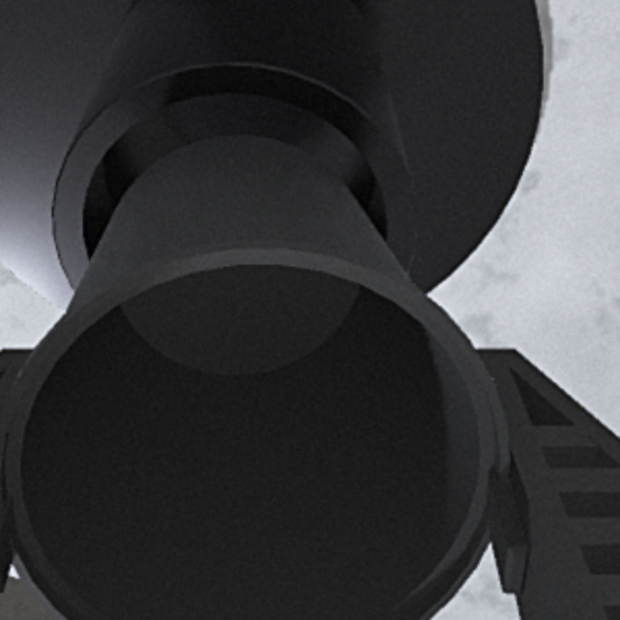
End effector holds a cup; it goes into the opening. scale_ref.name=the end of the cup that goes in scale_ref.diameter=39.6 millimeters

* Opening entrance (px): (235, 233)
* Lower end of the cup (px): (238, 261)
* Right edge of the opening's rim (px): (386, 244)
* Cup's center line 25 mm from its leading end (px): (244, 344)
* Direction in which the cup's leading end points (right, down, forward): [-0.07, -0.32, 0.95]
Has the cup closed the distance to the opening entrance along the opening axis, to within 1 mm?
No
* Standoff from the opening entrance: 12.8 mm
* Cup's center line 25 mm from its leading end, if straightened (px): (230, 369)
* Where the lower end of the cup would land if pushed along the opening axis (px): (241, 217)
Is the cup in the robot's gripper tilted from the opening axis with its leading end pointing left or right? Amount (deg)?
4° left
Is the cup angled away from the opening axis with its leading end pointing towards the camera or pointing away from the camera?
Away
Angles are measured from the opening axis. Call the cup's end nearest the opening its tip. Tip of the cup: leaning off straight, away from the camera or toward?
Away
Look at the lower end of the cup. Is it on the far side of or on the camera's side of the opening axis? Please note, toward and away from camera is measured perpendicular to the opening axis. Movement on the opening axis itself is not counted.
Camera's side
